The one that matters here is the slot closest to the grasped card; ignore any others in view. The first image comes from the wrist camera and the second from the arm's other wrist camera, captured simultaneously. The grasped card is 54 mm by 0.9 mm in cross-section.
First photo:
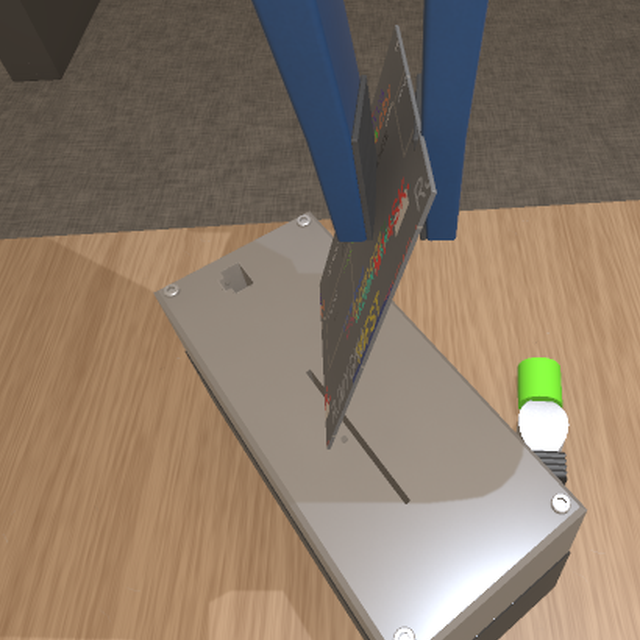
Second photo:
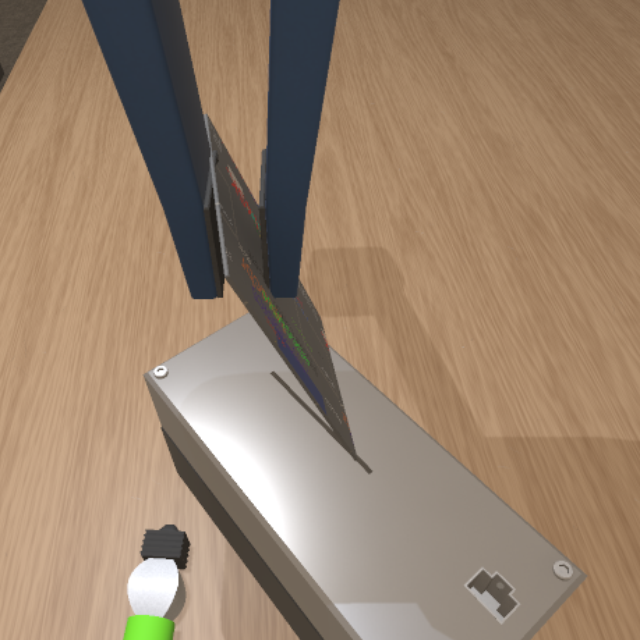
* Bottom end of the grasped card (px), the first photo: (324, 359)
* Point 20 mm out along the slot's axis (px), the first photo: (346, 400)

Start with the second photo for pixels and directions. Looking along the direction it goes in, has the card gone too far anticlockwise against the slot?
No

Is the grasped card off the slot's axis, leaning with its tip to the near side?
No

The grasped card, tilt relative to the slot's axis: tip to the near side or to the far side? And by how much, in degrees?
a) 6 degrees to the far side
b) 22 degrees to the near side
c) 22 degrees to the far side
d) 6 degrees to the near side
a
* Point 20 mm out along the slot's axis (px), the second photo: (318, 386)

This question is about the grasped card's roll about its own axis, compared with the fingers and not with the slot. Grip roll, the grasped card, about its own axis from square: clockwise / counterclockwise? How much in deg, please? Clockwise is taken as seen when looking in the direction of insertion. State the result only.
10 degrees counterclockwise
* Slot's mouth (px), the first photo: (354, 432)

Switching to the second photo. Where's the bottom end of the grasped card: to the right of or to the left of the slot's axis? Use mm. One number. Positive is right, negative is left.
6.0

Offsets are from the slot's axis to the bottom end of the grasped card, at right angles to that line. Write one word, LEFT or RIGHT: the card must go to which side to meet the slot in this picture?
LEFT
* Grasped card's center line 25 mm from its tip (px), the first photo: (343, 302)
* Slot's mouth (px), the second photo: (317, 418)
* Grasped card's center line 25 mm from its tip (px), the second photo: (310, 341)
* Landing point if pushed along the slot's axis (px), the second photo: (334, 434)

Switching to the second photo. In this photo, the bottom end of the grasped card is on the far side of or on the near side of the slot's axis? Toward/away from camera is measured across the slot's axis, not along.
Near side

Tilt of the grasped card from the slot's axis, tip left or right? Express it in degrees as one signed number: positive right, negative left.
18
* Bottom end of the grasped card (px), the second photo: (336, 383)
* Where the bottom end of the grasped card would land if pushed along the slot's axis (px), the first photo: (338, 412)

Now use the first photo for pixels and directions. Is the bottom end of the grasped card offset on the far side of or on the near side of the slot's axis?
Far side

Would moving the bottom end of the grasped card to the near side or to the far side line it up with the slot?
Near side

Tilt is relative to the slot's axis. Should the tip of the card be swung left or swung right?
It should be swung right.
